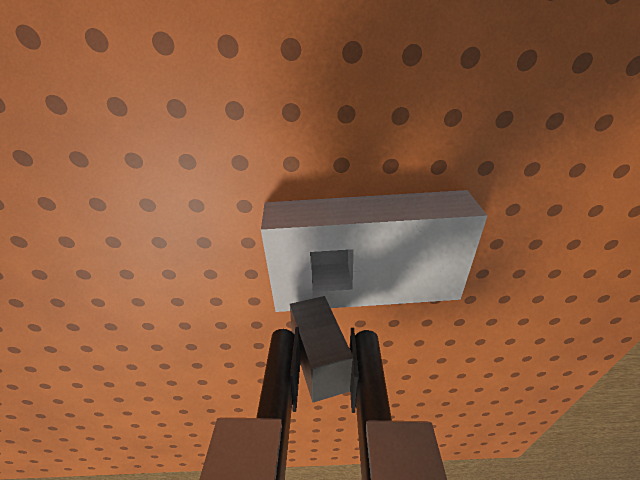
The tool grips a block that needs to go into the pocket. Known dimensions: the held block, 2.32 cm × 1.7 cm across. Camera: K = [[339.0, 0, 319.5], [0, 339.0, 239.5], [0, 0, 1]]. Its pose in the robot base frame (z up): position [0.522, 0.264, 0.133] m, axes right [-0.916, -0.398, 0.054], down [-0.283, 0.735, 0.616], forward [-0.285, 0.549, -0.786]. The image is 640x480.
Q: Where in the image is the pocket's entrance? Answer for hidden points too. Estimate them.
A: (332, 271)

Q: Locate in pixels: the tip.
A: (307, 316)

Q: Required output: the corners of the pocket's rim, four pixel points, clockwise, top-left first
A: (309, 252), (353, 249), (352, 289), (312, 292)

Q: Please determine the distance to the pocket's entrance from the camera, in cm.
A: 15.4 cm

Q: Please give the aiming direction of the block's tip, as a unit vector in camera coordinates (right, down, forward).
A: [-0.30, -0.54, 0.79]

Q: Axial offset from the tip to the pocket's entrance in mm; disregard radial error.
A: 5 mm

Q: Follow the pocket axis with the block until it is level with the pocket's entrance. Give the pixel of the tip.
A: (307, 308)

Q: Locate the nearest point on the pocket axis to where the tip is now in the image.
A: (333, 279)

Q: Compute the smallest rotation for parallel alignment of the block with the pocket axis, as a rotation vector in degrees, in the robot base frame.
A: [-9, 12, 0]

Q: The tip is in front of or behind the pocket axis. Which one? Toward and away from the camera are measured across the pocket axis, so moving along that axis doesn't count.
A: behind

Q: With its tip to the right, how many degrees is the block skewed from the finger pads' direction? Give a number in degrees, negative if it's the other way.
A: -19

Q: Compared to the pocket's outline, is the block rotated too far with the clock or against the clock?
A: with

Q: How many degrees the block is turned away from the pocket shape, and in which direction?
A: 3° clockwise

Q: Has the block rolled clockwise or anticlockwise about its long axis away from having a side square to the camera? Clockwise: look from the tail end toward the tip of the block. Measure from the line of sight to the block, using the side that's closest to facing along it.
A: clockwise

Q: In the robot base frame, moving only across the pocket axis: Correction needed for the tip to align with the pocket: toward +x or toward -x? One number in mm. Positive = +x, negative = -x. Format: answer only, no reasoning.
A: -1

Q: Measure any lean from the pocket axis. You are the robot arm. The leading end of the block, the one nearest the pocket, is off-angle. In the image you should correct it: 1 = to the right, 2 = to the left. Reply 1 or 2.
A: 1

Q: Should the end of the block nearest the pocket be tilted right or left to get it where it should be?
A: right

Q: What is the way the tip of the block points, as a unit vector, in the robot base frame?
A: [0.20, 0.16, -0.97]

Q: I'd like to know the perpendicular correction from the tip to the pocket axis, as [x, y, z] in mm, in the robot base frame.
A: [-1.0, -27.2, 0.0]
